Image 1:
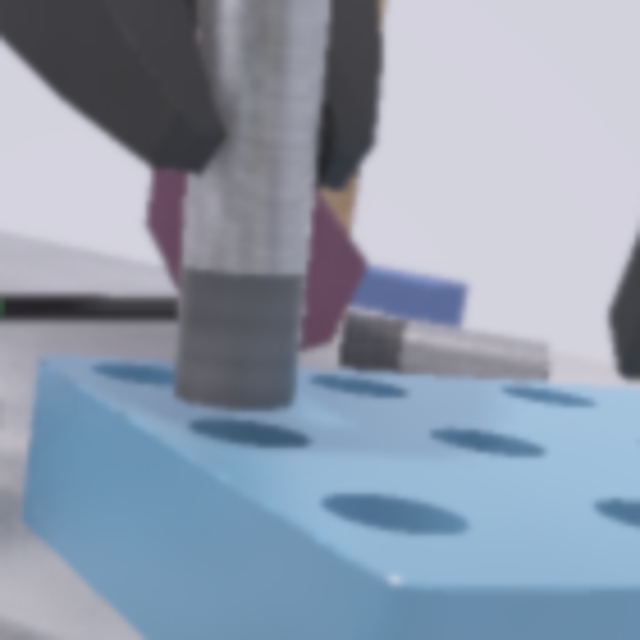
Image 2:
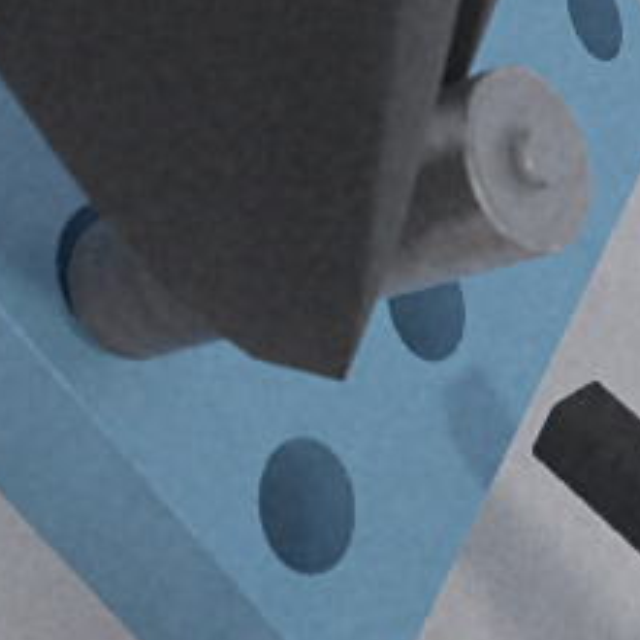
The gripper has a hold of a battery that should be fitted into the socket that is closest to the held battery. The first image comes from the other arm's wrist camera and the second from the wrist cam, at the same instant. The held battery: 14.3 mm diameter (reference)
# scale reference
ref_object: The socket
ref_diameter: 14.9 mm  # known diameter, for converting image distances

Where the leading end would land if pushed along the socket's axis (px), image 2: (105, 295)
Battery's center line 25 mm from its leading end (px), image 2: (304, 232)
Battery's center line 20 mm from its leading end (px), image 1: (246, 228)
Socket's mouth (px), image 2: (118, 272)
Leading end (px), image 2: (130, 288)
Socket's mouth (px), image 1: (250, 433)
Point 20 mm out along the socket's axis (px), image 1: (274, 264)
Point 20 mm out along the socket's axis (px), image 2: (258, 228)

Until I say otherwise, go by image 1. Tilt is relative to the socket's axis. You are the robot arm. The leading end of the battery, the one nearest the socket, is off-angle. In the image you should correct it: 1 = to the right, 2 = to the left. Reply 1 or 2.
2

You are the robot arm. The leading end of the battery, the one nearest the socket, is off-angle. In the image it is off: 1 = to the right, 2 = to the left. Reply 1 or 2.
1

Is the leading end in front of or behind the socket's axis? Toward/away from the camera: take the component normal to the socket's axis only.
In front

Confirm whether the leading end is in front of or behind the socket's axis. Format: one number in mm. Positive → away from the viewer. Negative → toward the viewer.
-1.7
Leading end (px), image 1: (233, 401)
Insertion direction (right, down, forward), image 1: [-0.13, 0.96, 0.23]
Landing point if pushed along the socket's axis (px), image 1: (229, 433)

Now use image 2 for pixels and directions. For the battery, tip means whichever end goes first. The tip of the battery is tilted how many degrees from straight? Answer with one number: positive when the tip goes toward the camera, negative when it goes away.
-3°

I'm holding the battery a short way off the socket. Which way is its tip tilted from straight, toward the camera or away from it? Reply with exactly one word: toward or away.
away

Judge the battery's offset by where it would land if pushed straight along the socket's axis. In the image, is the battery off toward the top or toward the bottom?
Bottom

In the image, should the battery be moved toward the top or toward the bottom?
Top

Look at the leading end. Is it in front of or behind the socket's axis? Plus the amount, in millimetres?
2.4 mm in front
